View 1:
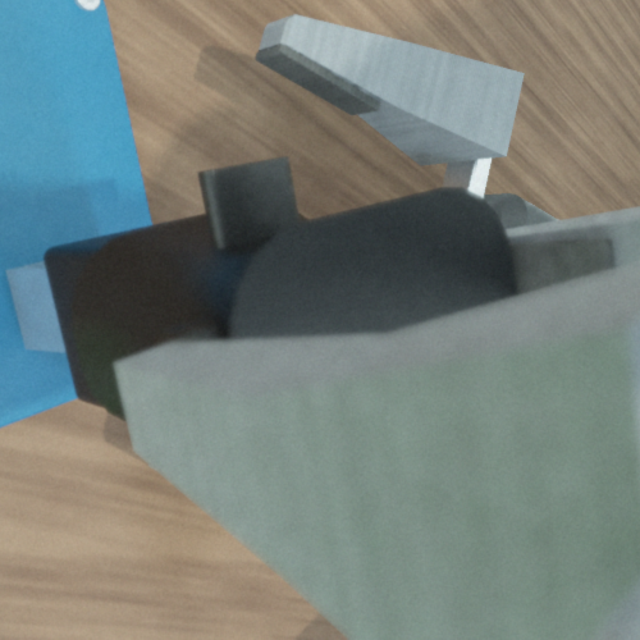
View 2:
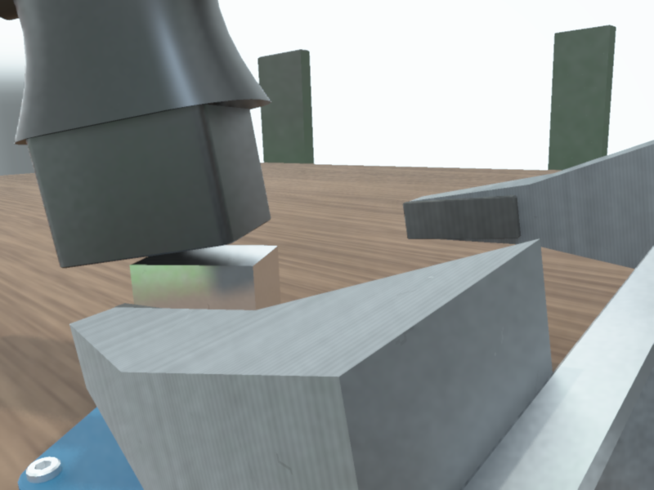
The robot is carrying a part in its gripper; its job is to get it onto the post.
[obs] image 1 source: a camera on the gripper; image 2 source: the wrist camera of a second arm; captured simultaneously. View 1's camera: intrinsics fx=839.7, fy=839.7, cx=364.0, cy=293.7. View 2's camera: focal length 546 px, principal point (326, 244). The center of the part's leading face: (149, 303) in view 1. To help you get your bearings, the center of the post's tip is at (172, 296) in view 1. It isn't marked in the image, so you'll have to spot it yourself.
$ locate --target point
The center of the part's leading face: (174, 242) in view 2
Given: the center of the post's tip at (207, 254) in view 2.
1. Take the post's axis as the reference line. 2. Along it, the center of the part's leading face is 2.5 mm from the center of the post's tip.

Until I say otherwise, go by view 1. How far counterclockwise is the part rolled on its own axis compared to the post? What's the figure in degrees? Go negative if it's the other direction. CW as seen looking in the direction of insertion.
0.0

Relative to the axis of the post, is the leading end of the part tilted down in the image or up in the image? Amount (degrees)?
Up, 1.9 deg

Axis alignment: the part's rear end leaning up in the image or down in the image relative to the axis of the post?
Down

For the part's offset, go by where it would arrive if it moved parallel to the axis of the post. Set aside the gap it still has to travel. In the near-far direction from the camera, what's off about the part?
It's too near the camera.

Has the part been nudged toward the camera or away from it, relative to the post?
Toward it

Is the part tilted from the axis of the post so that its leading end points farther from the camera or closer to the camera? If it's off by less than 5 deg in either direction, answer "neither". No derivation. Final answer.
Farther
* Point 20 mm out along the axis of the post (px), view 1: (241, 296)
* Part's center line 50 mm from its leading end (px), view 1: (315, 317)
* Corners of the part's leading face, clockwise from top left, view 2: (55, 269), (132, 239), (273, 218), (230, 244)
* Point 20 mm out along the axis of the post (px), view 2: (199, 154)
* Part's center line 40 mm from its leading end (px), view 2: (127, 37)
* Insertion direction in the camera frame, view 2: [0.04, 0.98, 0.21]
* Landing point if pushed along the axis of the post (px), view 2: (175, 254)
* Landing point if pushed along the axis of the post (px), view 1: (141, 303)

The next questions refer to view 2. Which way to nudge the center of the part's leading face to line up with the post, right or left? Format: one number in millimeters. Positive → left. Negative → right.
-6.3

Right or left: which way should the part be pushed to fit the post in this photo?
It should be pushed to the right.
